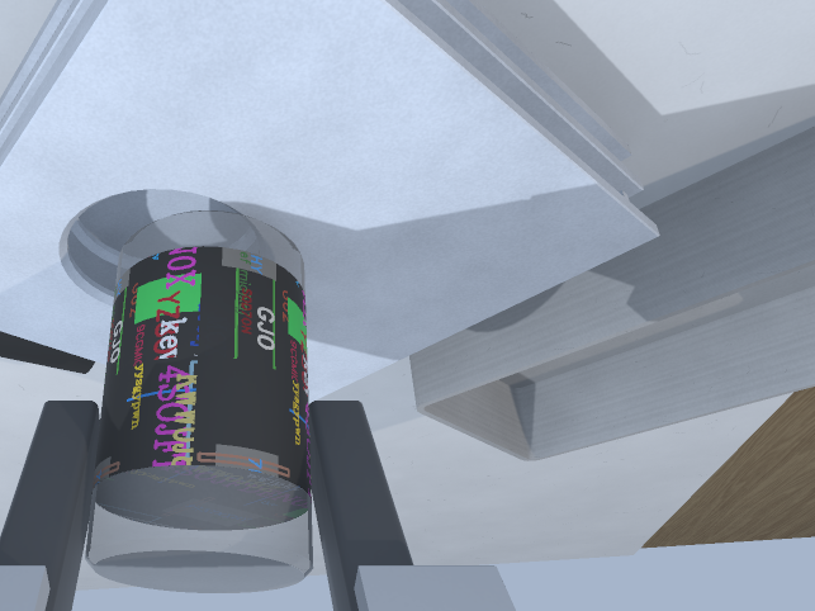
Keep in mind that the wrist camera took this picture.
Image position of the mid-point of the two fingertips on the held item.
(203, 425)
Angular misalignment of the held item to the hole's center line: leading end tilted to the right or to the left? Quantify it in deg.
2° right
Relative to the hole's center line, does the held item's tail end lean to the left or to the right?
Left
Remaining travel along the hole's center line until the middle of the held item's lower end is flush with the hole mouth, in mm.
2.2 mm
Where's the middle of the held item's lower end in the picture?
(211, 267)
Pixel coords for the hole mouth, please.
(163, 261)
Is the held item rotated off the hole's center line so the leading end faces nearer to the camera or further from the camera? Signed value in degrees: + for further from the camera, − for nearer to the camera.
0
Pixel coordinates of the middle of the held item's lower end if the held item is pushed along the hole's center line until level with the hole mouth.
(211, 261)
